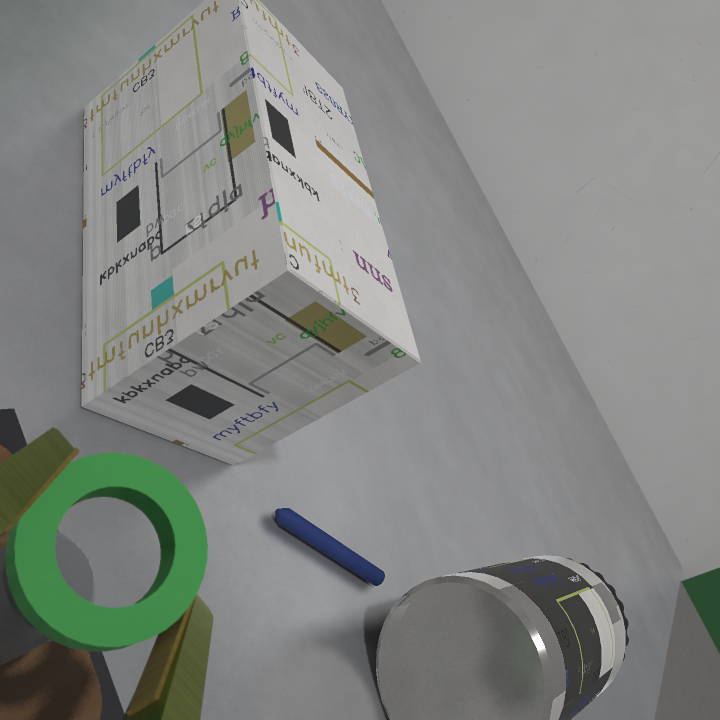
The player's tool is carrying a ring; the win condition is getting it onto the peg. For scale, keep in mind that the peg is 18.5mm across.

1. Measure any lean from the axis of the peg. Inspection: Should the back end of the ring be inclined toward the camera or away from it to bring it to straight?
The back end should be inclined 25° away from the camera.
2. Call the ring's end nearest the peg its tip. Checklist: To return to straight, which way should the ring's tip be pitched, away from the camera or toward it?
The tip should be pitched 25° toward the camera.
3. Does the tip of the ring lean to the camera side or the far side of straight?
It leans to the far side, by 25°.
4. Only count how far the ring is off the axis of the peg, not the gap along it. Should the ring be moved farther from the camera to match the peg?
Yes
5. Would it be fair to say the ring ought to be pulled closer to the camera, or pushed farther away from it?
pushed
